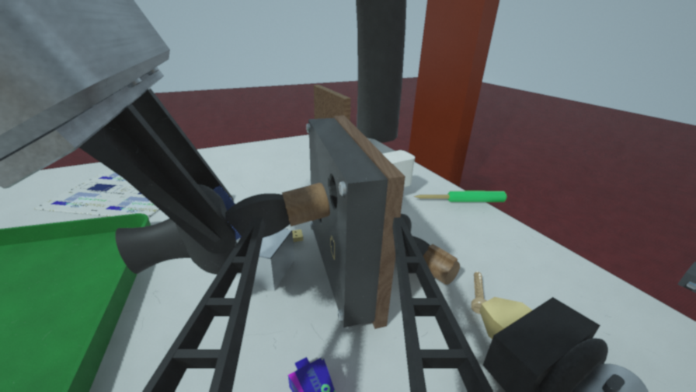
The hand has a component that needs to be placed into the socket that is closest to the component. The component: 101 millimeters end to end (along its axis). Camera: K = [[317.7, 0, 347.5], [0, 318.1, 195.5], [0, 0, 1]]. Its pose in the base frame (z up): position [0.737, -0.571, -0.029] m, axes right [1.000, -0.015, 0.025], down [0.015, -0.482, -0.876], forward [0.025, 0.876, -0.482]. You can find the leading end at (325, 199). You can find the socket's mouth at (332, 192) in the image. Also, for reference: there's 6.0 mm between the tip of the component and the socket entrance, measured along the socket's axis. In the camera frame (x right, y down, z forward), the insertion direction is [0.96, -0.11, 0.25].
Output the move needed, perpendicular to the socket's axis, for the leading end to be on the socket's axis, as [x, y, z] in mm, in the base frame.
[-1.5, 5.8, 0.8]
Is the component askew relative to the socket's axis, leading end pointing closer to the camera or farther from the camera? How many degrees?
1° closer
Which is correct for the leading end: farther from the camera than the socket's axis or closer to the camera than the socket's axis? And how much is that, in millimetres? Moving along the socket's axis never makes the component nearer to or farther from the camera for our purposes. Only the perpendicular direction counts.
Can't tell exactly from this view: probably between 12.0 mm closer and 0.0 mm. A closer look or another angle would help.
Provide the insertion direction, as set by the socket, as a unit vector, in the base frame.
[0.97, 0.25, 0.00]
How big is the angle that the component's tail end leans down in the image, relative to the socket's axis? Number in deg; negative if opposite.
8
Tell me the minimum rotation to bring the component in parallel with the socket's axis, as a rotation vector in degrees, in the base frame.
[-2, 8, -3]
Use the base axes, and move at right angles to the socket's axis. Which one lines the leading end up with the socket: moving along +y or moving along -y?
+y
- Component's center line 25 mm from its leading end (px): (281, 210)
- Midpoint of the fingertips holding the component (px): (228, 229)
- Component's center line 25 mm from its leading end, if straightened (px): (280, 204)
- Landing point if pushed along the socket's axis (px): (335, 198)
